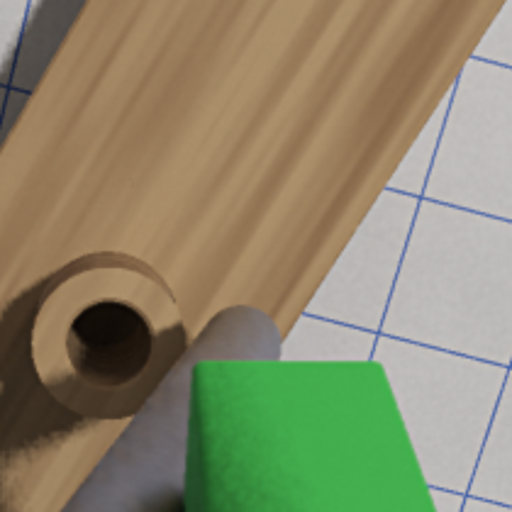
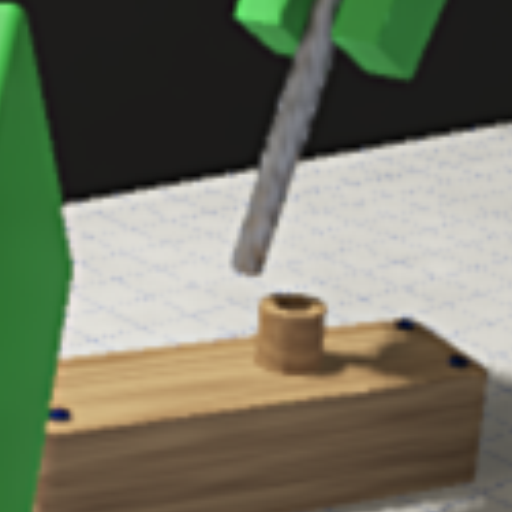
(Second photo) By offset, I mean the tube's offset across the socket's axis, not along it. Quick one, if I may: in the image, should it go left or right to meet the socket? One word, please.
right
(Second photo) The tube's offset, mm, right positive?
-10 mm
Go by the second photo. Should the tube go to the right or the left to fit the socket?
It should go to the right.
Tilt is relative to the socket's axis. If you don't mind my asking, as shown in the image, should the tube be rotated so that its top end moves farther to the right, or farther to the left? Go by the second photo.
Its top end should move 12° farther to the left.
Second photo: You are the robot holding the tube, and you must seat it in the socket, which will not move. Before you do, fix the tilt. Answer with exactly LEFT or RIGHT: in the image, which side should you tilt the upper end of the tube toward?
LEFT
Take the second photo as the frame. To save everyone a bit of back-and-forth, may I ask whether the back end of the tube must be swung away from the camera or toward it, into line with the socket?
Away
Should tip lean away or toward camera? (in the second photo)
toward
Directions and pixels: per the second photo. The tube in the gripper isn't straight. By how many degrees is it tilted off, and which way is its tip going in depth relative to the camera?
5°, tip away from the camera
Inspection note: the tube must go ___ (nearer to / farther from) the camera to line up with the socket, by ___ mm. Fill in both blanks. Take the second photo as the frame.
Nearer to, 5 mm
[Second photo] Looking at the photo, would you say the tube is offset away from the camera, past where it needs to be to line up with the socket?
Yes
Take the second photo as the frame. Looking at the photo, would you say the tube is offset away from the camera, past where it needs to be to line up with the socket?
Yes
